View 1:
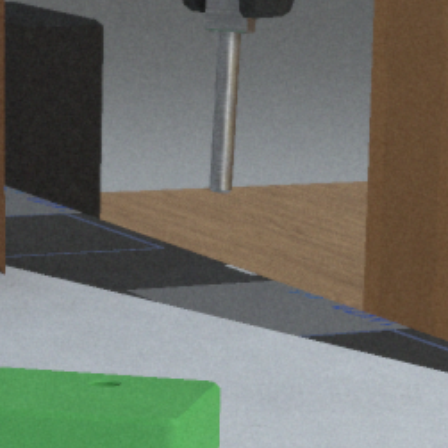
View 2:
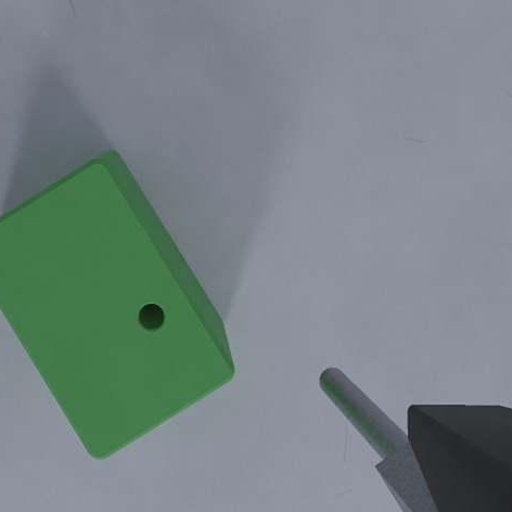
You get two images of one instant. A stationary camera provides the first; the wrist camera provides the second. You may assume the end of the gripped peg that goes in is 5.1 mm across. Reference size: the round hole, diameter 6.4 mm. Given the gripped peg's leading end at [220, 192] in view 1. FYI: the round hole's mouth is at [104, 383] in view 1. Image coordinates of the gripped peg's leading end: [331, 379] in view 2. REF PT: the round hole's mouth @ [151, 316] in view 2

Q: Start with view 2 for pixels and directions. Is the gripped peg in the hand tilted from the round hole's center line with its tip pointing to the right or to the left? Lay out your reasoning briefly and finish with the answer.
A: Tip at [331, 379]
30 mm back along its center line: [400, 452]
If it were straight, that would be at [380, 463]
The difference has a component of 21.8 px to the right
At about 6.9 px/mm, that's 21.8 / 6.9 = 3.2 mm
Its back end leans asin(3.2 / 30) = 6° that way, so its tip points to the left
Final answer: left

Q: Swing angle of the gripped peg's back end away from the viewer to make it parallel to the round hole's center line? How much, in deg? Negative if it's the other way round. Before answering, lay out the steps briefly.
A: Tip at [331, 379]
30 mm back along its center line: [400, 452]
If it were straight, that would be at [380, 463]
The difference has a component of 4.7 px toward the viewer
At about 6.98 px/mm, that's 4.7 / 6.98 = 0.7 mm
Its back end leans asin(0.7 / 30) = 1° that way, so its tip points away from the viewer
Final answer: 1

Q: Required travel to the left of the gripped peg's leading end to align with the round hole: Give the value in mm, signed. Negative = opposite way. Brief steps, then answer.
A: Tip at [331, 379], round hole at [151, 316]
Gap along the axis ≈ 39.5 mm
Pushed straight in, it lands at [293, 315]
Its miss has a component of 137.5 px to the right
Scale that way ≈ 4.03 px/mm
Offset = 137.5 / 4.03 = 34.1 mm
Final answer: 34.1

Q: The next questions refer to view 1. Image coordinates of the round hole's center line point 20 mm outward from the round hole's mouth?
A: [106, 293]

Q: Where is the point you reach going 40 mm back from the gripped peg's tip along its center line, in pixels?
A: [230, 15]

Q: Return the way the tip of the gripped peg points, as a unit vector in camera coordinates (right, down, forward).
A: [-0.07, 0.99, 0.08]

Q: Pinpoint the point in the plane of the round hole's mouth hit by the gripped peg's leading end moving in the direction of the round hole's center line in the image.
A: [215, 362]
